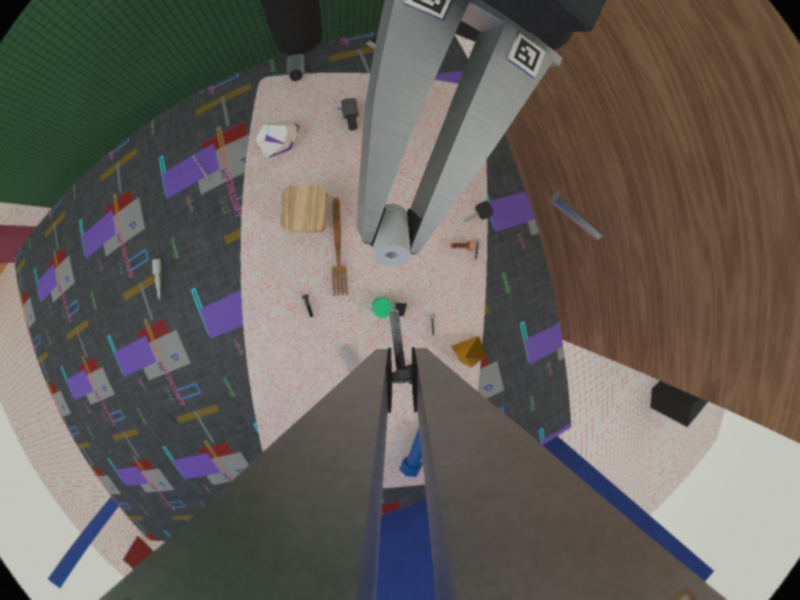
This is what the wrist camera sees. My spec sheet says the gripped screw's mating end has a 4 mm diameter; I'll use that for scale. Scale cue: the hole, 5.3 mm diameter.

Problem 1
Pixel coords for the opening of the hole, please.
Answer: (391, 256)
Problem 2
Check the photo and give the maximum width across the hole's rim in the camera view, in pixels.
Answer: 12 px
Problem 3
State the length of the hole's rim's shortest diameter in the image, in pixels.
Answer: 7 px
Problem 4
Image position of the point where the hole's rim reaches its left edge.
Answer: (385, 256)
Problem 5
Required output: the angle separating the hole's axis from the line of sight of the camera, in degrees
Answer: 56.0°
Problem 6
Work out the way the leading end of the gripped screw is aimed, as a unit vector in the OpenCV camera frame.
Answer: [-0.12, -0.90, 0.43]
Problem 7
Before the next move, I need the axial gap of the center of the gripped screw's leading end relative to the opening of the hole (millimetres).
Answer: 25 mm
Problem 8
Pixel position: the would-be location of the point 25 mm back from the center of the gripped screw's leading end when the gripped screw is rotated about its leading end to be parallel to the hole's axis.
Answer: (396, 374)
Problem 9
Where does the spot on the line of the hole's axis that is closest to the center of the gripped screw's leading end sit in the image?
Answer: (394, 309)
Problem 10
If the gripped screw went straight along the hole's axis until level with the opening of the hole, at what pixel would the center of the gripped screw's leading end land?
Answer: (391, 258)
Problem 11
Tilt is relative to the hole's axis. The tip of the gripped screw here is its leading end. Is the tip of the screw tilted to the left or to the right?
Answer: The tip is tilted to the left.
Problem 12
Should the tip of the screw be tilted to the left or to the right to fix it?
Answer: The tip should be tilted to the right.
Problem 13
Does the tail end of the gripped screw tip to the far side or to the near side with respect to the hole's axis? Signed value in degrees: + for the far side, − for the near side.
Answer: 0.0
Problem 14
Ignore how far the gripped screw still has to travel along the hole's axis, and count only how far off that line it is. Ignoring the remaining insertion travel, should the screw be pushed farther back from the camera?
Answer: No.
